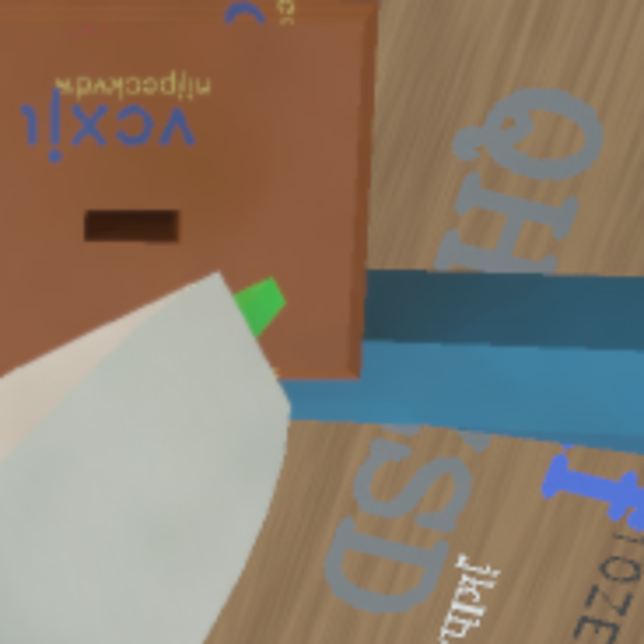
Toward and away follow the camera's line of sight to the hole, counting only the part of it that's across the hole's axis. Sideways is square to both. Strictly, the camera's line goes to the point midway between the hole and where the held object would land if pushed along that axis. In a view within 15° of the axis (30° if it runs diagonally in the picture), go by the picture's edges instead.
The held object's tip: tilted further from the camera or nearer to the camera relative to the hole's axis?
further

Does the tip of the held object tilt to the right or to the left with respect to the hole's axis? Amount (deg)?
right, 17 deg

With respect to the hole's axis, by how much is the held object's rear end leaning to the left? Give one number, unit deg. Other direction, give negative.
17

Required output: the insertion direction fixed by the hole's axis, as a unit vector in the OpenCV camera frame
[0.00, -0.24, 0.97]

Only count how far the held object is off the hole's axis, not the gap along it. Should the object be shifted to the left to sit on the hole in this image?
Yes

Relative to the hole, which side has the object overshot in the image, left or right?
Right

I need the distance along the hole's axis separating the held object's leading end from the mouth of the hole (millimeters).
7.4 mm

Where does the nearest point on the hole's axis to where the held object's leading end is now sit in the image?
[147, 274]

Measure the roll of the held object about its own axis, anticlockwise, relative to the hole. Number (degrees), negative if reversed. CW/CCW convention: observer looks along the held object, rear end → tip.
31

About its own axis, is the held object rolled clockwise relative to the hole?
no

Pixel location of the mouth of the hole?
[132, 226]

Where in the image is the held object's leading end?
[239, 307]

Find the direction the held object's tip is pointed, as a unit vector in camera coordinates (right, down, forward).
[0.34, -0.12, 0.93]

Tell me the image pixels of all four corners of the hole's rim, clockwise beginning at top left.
[85, 209], [180, 209], [179, 242], [84, 242]

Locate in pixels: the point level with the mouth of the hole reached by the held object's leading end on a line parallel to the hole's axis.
[220, 258]

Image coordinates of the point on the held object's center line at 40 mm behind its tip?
[23, 555]

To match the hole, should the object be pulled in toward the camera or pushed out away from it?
Pulled in

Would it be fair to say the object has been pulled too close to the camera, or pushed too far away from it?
pushed
